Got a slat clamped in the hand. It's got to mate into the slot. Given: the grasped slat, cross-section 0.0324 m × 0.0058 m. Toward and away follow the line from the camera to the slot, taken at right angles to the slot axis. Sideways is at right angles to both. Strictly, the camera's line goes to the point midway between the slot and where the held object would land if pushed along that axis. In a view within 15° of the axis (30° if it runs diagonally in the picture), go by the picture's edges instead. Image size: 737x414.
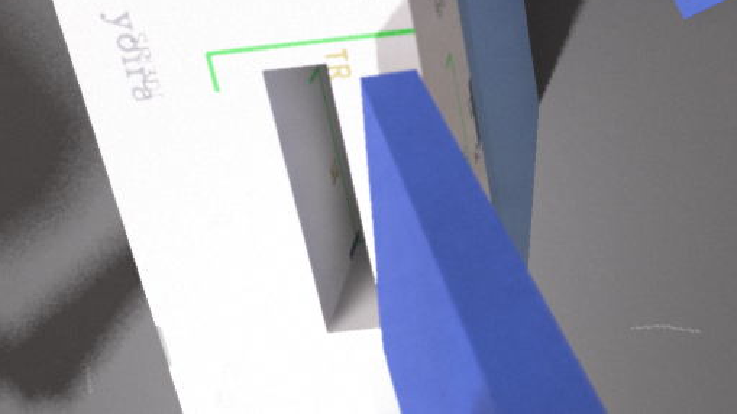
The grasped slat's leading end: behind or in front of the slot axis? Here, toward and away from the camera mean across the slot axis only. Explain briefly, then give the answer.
Tip at (398, 213), slot at (326, 205)
Gap along the axis ≈ 3.1 mm
Pushed straight in, it lands at (402, 198)
Its miss has a component of 29.5 px toward the viewer
Scale that way ≈ 7.91 px/mm
Offset = 29.5 / 7.91 = 3.7 mm
Answer: in front
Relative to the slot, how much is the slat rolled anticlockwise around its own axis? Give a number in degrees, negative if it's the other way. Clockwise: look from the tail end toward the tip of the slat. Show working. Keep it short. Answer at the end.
Across its tip, its midline runs from (370, 217) to (424, 208)
Matched to the slot, that would run from (371, 220) to (424, 205)
So it's rolled about 7° clockwise
Answer: -7
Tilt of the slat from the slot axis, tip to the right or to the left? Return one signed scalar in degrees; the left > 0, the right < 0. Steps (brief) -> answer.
Tip at (398, 213)
30 mm back along its center line: (463, 383)
If it were straight, that would be at (342, 409)
The difference has a component of 106.5 px to the right
At about 12.27 px/mm, that's 106.5 / 12.27 = 8.7 mm
Its tail end leans asin(8.7 / 30) = 17° that way, so its tip points to the left
Answer: 17
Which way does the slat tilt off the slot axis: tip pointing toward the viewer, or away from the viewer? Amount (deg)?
away, 9°
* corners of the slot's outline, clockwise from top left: (261, 70), (327, 62), (386, 328), (326, 334)
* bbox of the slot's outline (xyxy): [261, 62, 386, 334]
